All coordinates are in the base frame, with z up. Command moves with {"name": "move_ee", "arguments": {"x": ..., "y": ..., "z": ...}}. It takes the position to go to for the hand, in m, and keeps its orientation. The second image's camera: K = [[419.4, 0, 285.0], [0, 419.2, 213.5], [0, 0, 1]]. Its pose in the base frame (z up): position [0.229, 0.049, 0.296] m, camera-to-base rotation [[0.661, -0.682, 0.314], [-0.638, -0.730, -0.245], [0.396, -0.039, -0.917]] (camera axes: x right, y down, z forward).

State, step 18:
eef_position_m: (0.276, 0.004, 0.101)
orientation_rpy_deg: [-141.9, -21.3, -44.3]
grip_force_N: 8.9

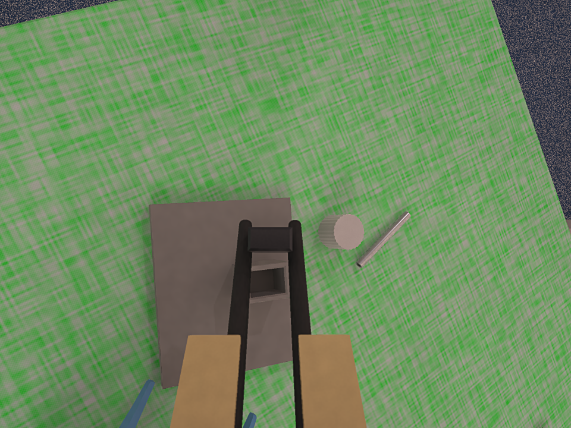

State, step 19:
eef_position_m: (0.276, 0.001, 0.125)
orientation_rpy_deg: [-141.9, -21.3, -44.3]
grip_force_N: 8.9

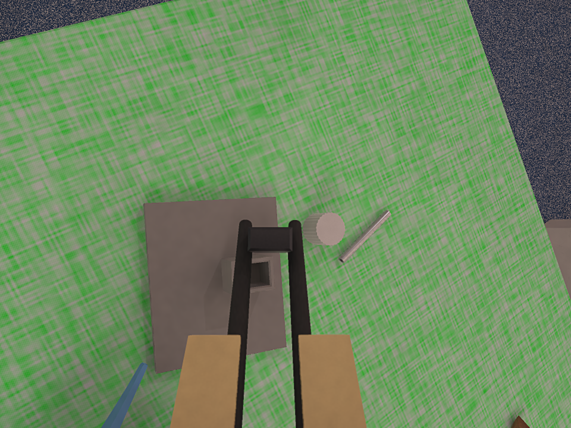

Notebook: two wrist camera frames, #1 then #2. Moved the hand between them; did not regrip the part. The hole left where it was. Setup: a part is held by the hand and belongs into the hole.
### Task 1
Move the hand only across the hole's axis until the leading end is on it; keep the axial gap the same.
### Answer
{"name": "move_ee", "arguments": {"x": 0.270, "y": -0.024, "z": 0.125}}
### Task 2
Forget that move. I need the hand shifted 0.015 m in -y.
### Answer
{"name": "move_ee", "arguments": {"x": 0.276, "y": -0.014, "z": 0.125}}
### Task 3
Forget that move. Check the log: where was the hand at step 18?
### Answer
(0.276, 0.004, 0.101)
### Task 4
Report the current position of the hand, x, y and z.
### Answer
(0.276, 0.001, 0.125)
